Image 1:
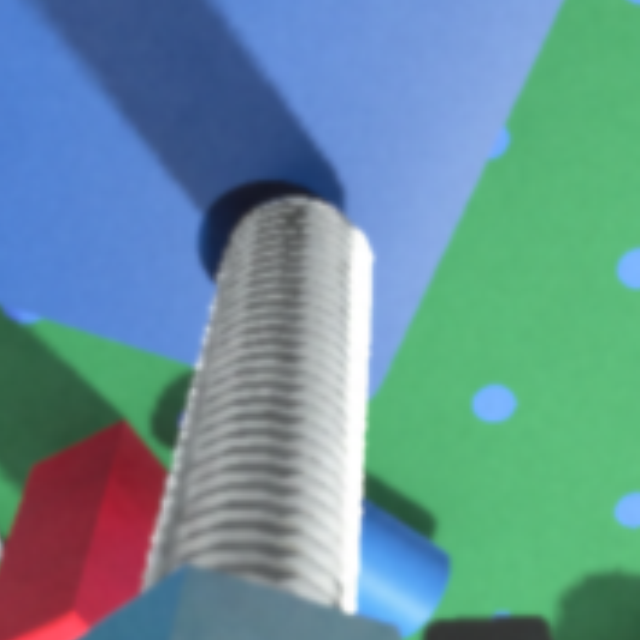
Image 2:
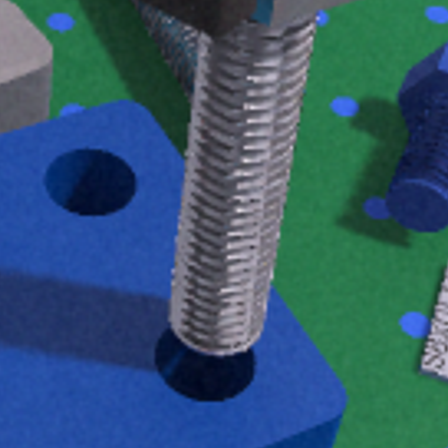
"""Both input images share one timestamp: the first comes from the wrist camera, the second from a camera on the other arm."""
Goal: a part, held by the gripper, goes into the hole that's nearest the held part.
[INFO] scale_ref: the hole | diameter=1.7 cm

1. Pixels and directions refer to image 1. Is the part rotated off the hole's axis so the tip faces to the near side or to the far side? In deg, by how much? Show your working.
If it were straight, the part would be seen about 28° from end-on
It's seen about 26° from end-on
Its rear end leans 28 - 26 = 2° to the near side, so its tip points to the far side
Final answer: 2° to the far side
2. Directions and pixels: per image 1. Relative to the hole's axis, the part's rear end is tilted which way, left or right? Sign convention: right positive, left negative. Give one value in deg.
-1
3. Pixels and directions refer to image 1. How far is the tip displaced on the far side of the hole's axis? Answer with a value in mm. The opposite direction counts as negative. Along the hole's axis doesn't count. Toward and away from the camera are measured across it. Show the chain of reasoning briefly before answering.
Image 1: tip at (298, 259), hole at (272, 245)
Image 2: tip at (215, 320), hole at (205, 359)
Let g be the gap along the axis, d the offset away from image 1's camera, and s the offset to the right in image 1
s ≈ 3.1 mm
In image 1 it looks 1.1 mm out along the axis: 0.46 g + 0.89 d - 0.02 s = 1.1
In image 2 it looks 6.6 mm out along the axis: 0.61 g - 0.48 d + 0.63 s = 6.6
Solving: g = 6.1 mm, d = -1.9 mm
Final answer: -1.9
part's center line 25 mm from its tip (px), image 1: (282, 370)
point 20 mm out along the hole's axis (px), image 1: (259, 333)
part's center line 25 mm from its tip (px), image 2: (230, 215)
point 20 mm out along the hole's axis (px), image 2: (220, 281)
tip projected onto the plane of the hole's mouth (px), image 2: (211, 342)
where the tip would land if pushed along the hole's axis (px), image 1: (301, 234)
